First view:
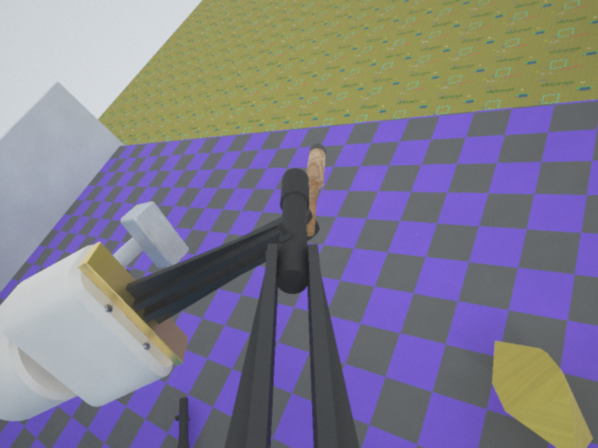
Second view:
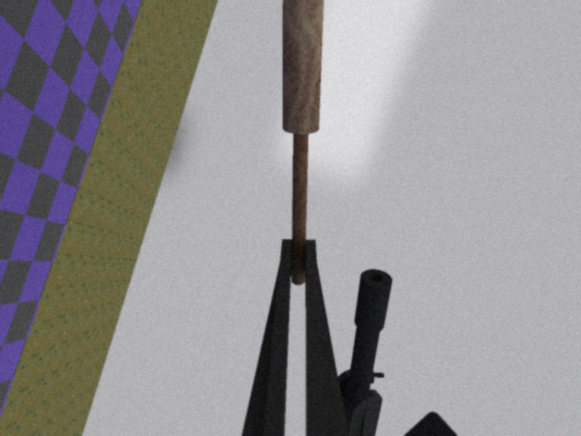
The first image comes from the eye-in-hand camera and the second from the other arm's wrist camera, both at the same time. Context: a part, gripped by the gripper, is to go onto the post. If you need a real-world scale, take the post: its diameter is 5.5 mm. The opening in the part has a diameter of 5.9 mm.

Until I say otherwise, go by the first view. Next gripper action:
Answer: Swing the part's tail end 4° to the left, pivoting on its leading end. Move the part 11 mm to the right and 32 mm away from the viewer. Then push it straight on.

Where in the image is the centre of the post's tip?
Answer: [309, 233]

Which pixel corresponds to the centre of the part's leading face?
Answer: [295, 180]

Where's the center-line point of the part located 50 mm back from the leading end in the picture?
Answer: [293, 236]

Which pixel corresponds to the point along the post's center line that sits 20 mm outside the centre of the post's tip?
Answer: [307, 255]

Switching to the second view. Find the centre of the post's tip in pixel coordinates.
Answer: [298, 283]

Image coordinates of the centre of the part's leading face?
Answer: [376, 277]

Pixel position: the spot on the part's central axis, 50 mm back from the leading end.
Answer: [362, 364]

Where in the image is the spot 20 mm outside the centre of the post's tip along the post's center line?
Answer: [297, 324]

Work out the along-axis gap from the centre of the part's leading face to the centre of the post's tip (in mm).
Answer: 2 mm

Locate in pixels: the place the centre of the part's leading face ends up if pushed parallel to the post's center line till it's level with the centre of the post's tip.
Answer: [376, 272]

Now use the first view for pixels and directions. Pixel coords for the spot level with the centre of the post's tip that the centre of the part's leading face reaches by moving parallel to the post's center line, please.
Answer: [295, 178]
